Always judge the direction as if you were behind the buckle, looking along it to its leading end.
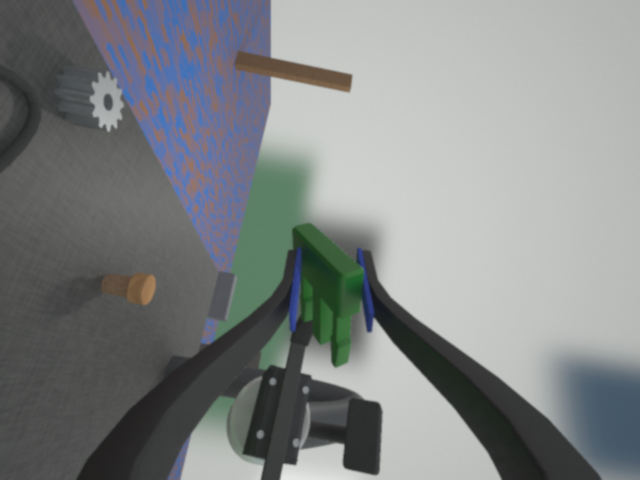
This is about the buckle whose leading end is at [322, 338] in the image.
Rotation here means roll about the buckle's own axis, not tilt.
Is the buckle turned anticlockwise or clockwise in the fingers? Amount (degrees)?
Anticlockwise, 28.1°
